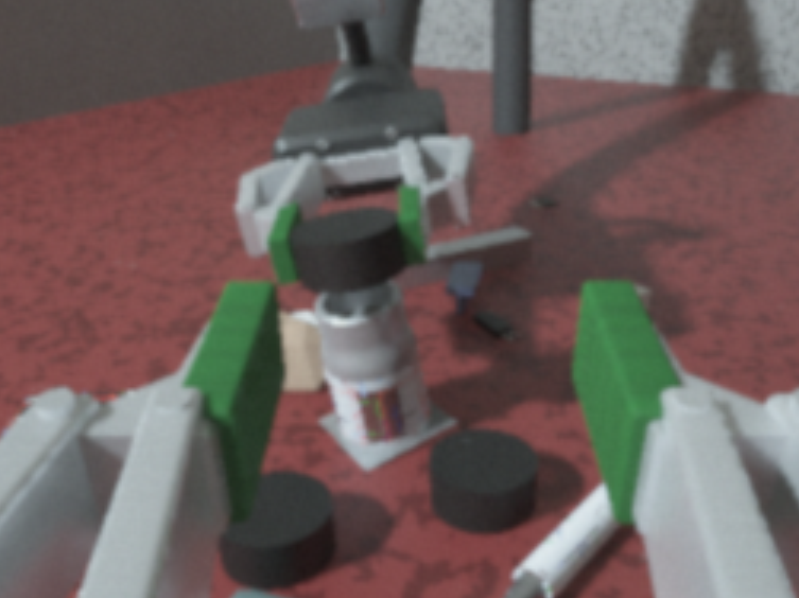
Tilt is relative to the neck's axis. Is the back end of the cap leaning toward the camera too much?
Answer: No

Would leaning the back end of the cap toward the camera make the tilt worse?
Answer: No

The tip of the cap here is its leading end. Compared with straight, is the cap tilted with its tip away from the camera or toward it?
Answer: It's tilted with its tip toward the camera.

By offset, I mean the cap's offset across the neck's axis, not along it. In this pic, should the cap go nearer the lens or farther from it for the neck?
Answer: Farther

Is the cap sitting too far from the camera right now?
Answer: No

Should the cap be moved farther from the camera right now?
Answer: Yes
